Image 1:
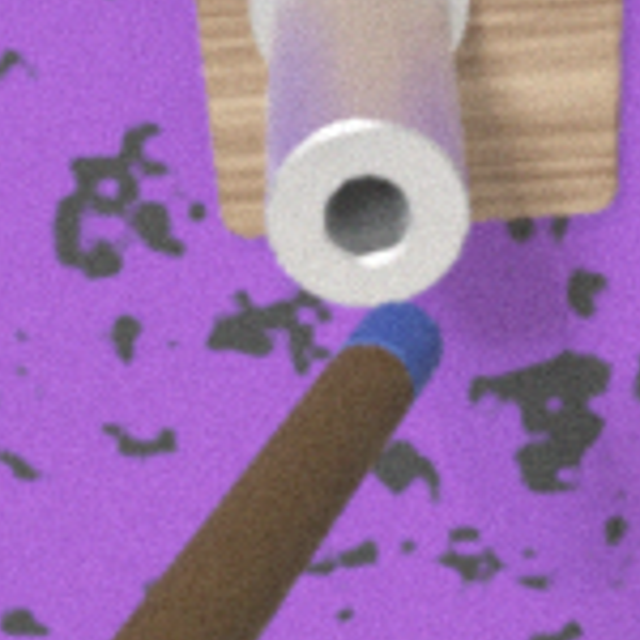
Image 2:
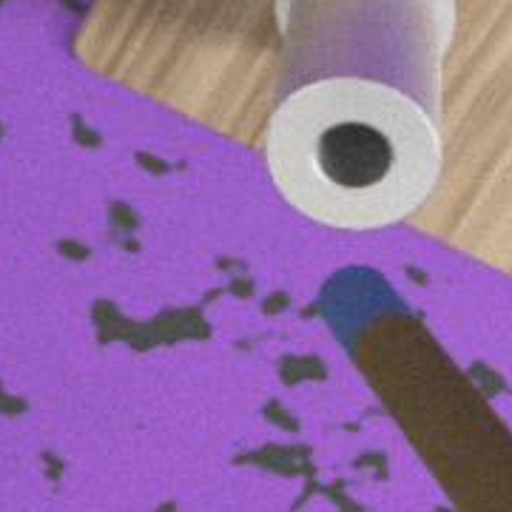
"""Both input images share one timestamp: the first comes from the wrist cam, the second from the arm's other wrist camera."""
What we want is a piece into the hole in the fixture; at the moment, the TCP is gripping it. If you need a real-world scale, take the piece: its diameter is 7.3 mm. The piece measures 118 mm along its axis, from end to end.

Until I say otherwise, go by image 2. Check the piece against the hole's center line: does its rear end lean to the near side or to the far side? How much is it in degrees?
near side, 7°

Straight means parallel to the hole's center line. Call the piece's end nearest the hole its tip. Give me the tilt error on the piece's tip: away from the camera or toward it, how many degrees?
Away from the camera, 7°

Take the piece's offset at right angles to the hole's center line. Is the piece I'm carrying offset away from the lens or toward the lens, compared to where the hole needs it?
It's offset away from the lens.

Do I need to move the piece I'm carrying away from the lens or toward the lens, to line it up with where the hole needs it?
I need to move it toward the lens.

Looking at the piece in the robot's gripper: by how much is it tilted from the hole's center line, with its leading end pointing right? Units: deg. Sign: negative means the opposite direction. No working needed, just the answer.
-19

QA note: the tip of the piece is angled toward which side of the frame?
Left
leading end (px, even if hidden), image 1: (402, 341)
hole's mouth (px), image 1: (367, 219)
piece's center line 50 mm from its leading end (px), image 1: (223, 588)
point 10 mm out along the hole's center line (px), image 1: (370, 278)
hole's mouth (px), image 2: (353, 157)
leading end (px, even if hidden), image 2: (351, 294)
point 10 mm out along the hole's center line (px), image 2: (349, 201)
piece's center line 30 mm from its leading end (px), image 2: (465, 444)
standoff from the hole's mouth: 23.2 mm
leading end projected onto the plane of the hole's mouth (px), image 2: (359, 183)
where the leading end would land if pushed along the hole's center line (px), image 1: (393, 197)
